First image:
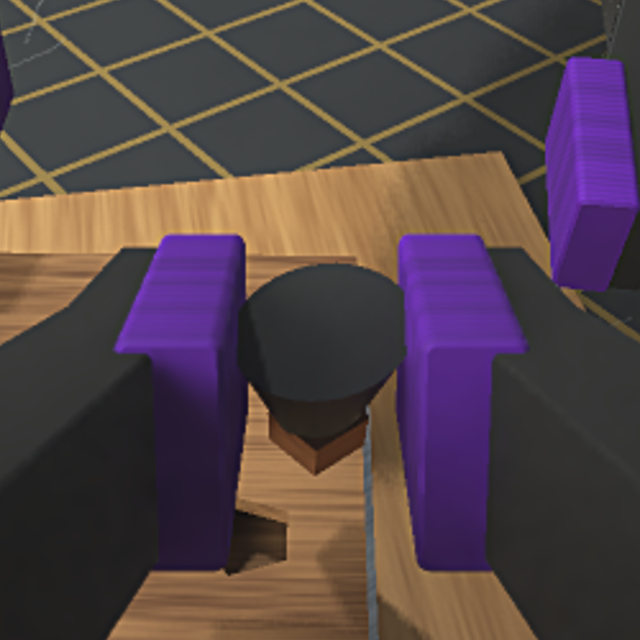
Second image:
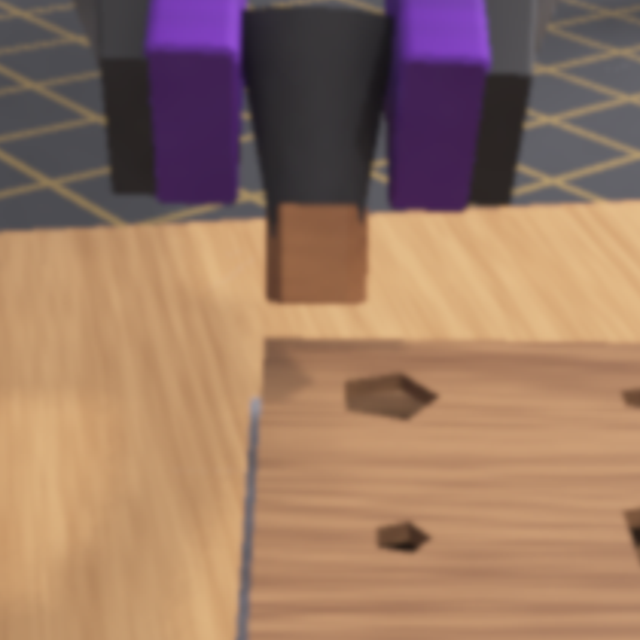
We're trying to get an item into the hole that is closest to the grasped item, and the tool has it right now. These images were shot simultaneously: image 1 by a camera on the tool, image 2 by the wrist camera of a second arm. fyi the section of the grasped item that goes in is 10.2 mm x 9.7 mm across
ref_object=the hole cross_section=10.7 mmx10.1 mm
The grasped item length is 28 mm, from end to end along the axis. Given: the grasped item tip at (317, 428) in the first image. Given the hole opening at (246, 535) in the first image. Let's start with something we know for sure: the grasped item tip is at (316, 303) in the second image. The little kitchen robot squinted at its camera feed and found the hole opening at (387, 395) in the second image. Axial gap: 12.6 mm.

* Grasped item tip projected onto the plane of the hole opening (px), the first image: (316, 504)
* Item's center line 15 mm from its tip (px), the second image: (316, 150)
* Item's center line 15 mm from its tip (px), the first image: (320, 380)
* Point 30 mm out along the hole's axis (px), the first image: (238, 338)
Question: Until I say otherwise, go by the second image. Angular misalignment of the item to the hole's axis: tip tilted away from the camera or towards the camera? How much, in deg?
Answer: 24° towards
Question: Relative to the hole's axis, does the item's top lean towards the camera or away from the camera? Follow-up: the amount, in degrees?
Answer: 24° away
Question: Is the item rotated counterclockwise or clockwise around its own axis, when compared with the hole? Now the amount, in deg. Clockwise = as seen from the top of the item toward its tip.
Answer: 15° counterclockwise
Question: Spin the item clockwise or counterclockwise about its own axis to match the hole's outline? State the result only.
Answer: Clockwise
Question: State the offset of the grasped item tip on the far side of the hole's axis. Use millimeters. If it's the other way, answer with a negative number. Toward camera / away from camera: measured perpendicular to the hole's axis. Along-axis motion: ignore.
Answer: -4.6
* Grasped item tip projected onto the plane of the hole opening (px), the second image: (313, 415)
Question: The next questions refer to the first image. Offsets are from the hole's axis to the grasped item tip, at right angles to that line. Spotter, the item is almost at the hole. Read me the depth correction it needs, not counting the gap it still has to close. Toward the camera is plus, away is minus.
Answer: +4.0 mm
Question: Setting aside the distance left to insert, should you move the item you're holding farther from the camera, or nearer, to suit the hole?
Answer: Nearer
